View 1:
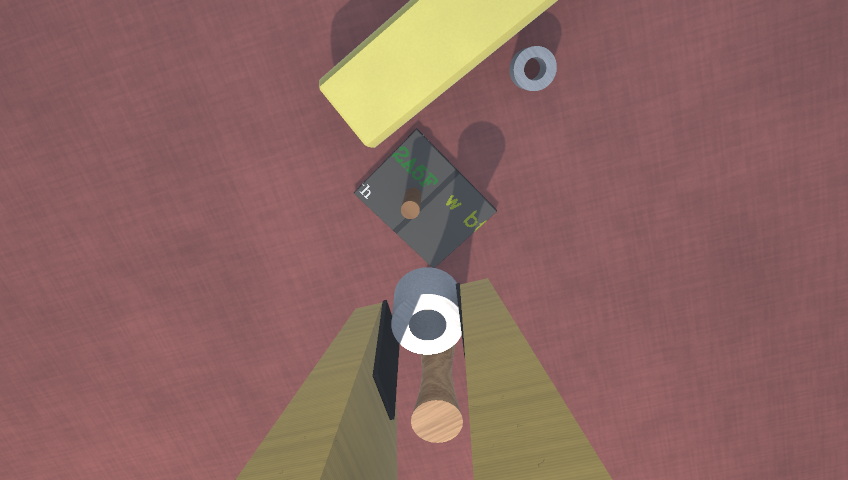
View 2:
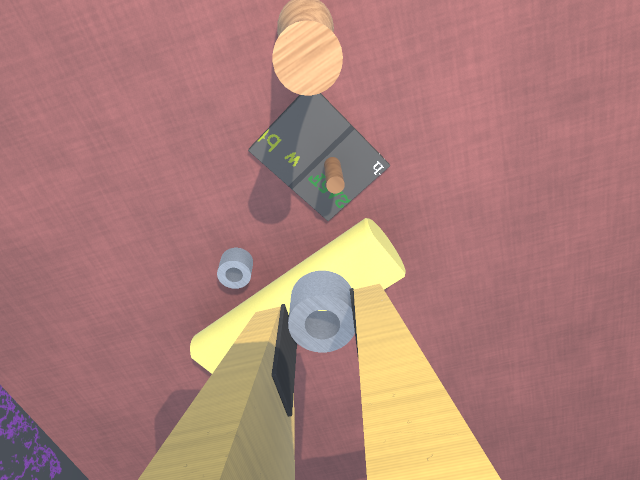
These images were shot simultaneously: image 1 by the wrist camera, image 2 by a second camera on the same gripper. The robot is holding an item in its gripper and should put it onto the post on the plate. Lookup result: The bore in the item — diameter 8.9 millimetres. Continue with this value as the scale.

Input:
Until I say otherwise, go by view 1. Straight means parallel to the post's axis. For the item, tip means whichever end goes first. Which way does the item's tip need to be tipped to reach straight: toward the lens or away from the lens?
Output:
Away from the lens, by 5°.
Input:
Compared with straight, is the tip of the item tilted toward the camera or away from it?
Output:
The tip is tilted 5° toward the camera.
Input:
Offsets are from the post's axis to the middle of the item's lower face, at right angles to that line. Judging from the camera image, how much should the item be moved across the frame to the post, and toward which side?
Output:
9 mm toward the left
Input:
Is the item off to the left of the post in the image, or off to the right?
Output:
It's off to the right.
